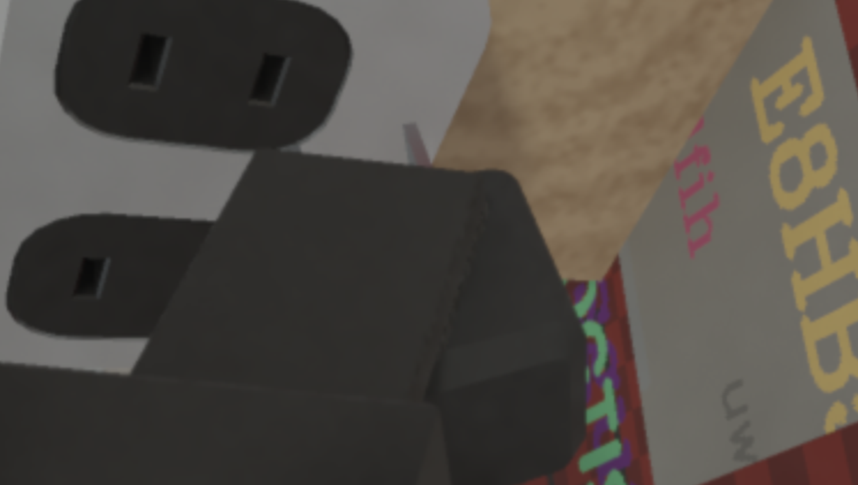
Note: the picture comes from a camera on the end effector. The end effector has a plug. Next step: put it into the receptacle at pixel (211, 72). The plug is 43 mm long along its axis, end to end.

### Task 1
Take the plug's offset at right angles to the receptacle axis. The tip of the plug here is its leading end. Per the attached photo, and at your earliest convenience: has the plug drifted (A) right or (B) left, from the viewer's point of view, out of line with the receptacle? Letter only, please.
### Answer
A
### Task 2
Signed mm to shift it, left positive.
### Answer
13.1 mm
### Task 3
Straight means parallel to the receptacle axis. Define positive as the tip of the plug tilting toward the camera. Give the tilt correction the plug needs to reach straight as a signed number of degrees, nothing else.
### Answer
2
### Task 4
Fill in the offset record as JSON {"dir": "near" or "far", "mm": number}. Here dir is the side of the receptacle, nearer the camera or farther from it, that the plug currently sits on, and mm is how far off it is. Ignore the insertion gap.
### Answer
{"dir": "far", "mm": 3.4}
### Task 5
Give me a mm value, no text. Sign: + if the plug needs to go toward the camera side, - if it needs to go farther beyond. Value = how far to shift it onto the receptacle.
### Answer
3.4
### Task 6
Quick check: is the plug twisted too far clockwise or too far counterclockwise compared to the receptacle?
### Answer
counterclockwise
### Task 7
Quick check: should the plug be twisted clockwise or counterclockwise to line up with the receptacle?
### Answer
clockwise
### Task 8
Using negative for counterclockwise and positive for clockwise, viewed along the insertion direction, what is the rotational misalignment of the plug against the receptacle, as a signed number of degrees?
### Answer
-24°
